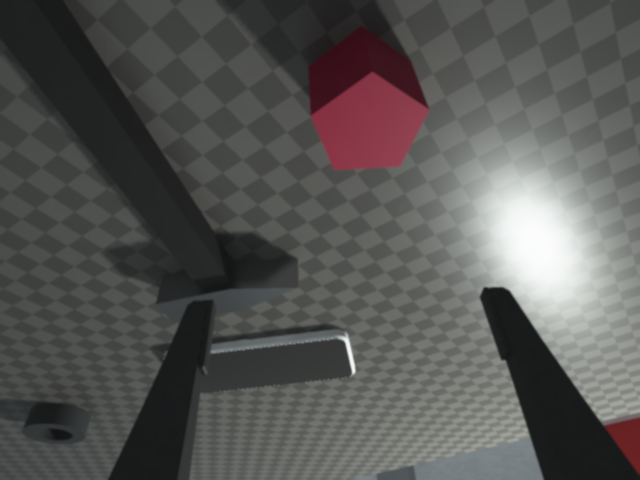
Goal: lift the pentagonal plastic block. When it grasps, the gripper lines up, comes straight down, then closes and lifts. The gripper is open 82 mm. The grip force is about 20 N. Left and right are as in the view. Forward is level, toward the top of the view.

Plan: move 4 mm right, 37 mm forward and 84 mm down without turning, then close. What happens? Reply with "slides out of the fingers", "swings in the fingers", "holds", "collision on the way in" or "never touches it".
slides out of the fingers

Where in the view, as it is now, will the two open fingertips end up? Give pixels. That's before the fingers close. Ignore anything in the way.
(234, 58) and (453, 50)
